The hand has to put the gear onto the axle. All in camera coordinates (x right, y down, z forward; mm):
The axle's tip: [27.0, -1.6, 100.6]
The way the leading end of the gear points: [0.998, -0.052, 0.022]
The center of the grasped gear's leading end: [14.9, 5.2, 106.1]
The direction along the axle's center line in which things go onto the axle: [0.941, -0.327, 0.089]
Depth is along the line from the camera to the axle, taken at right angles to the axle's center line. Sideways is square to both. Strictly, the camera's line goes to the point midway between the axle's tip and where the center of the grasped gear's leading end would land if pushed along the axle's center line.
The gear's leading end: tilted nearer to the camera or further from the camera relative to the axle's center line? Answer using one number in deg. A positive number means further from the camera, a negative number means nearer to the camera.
-2
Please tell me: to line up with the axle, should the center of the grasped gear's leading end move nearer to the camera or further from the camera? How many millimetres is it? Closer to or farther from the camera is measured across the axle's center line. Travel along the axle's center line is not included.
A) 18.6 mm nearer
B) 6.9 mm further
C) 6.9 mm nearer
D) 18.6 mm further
C
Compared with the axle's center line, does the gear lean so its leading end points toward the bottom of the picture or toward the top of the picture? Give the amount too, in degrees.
down, 16 degrees
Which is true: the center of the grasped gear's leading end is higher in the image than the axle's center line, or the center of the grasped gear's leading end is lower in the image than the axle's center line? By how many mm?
lower, 1.9 mm
